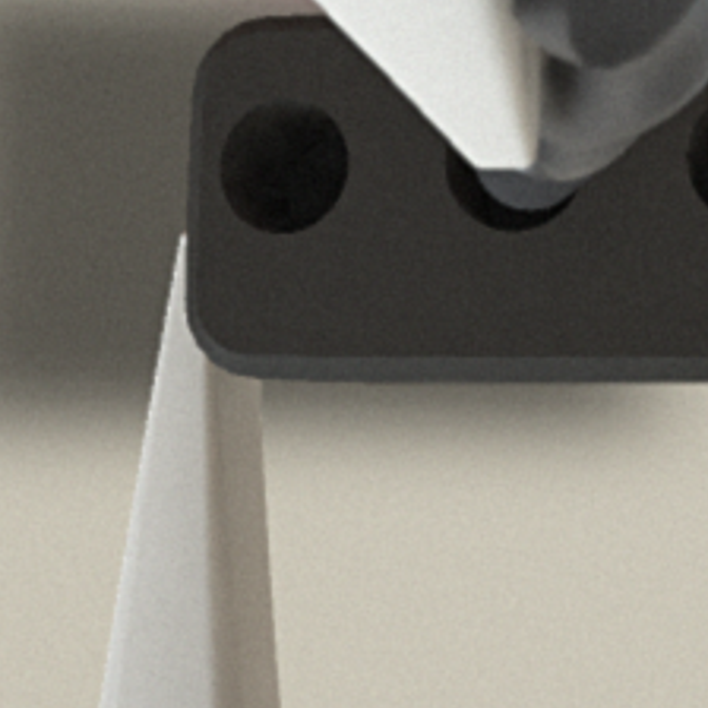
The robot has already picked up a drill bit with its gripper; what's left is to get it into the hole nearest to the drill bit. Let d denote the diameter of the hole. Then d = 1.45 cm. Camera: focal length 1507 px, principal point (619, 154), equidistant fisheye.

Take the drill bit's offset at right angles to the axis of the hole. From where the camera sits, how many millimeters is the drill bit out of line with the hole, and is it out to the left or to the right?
2 mm, to the right

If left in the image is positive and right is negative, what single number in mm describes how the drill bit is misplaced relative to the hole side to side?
-2 mm

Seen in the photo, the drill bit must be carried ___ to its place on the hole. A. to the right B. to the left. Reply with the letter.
B

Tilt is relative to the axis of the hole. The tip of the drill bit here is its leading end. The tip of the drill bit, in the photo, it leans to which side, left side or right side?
left

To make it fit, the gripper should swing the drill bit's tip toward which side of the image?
Right

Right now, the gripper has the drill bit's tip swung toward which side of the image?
Left

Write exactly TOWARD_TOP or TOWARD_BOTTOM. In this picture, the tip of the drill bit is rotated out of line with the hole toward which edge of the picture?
TOWARD_TOP
